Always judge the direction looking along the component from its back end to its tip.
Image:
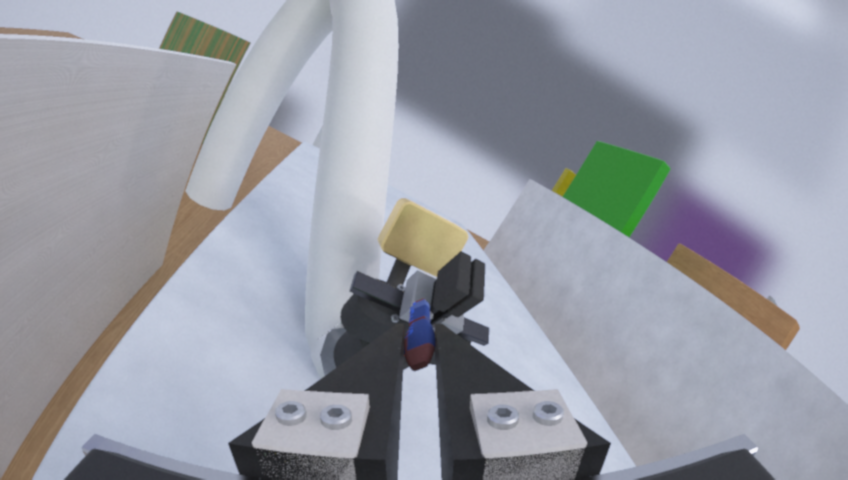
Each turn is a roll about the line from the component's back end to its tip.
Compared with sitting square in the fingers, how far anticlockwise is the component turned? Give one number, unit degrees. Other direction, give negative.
+24
